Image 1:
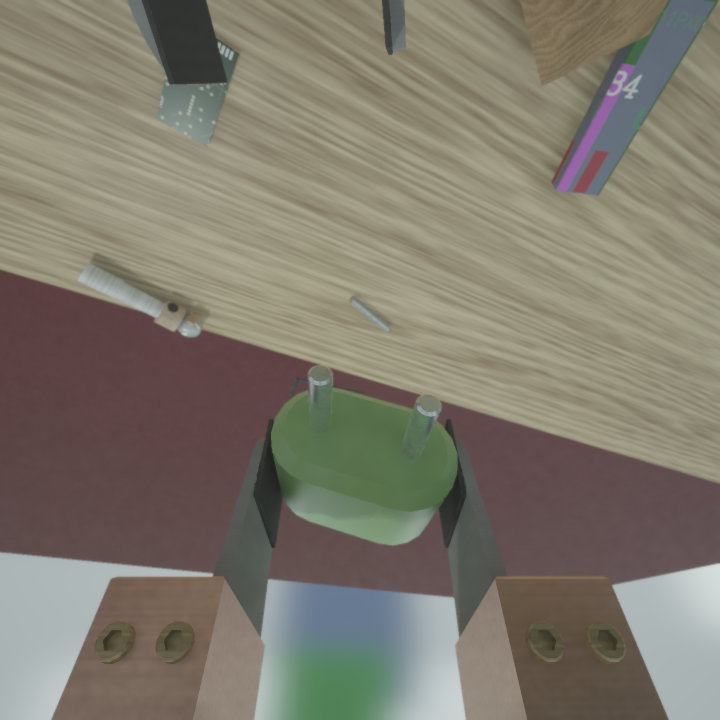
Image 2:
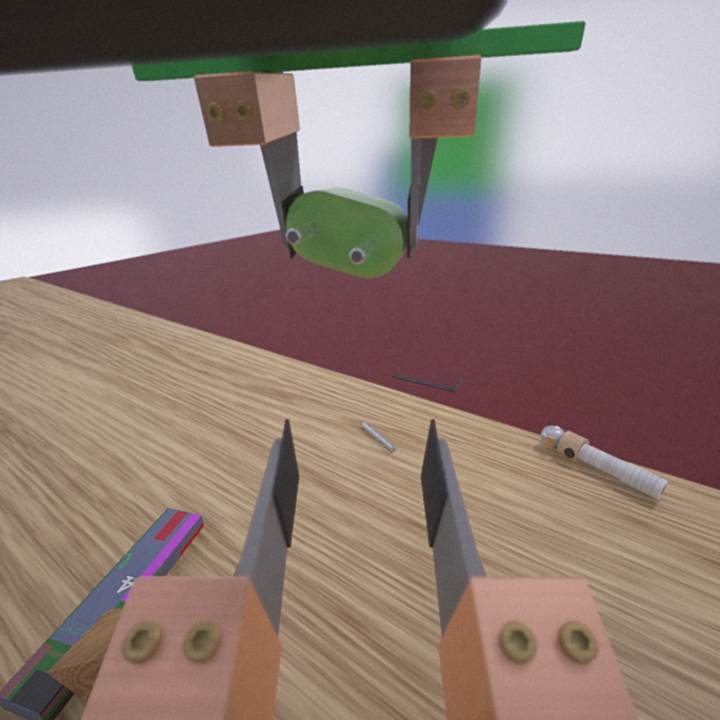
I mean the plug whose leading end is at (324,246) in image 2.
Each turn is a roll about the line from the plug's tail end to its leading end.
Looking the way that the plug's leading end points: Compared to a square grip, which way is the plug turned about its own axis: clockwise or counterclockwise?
Counterclockwise
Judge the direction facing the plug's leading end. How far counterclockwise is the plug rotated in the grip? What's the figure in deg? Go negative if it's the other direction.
-16
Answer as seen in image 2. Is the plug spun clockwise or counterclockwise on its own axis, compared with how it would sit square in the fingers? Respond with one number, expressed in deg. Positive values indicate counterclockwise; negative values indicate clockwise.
-16
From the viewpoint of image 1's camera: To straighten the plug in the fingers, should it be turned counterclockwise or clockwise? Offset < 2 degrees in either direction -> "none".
Counterclockwise
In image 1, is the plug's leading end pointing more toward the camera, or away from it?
Toward
